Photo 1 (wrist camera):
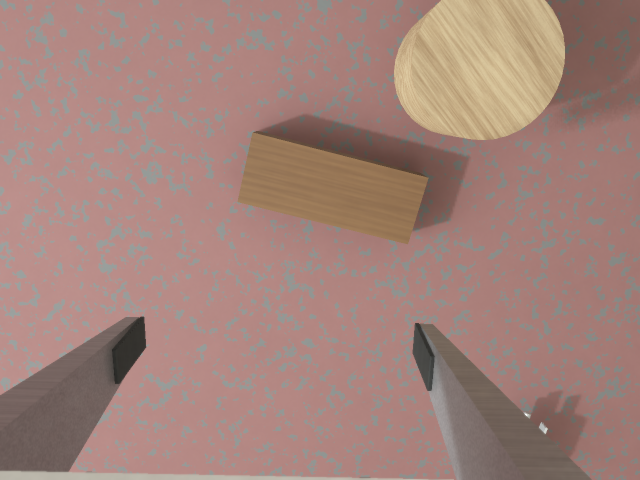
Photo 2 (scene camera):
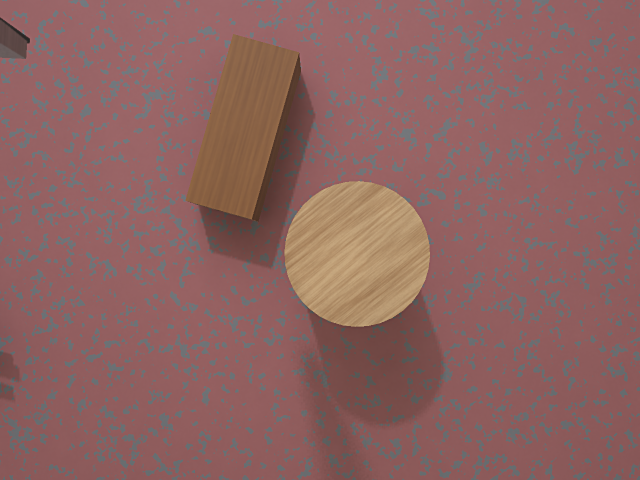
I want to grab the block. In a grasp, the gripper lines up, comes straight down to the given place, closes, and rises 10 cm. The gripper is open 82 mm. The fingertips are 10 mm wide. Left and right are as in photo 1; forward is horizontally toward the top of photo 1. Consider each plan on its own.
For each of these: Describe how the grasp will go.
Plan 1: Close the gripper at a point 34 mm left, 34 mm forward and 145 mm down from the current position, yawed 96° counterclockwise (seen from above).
A finger catches its edge, and pushes it aside.
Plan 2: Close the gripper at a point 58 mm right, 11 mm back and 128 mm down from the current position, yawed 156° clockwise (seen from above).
The fingers miss it, and close on air.
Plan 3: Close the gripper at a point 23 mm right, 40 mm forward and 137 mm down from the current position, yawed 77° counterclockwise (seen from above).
It's held firmly, and lifts cleanly.
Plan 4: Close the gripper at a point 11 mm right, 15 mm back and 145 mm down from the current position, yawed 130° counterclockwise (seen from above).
A finger hits the block on the way in.
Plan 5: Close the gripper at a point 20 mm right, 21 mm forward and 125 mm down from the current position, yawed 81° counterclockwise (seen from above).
The fingers miss it, and close on air.
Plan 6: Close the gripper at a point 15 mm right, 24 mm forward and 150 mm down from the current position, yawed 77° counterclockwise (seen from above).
It's held firmly, and lifts cleanly.
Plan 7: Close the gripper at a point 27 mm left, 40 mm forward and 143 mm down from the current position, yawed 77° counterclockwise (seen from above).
It's held firmly, and lifts cleanly.
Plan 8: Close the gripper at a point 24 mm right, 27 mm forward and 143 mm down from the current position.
A finger hits the block on the way in.
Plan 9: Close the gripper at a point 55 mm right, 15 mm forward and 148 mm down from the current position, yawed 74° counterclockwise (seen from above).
A finger hits the cylinder on the way in.
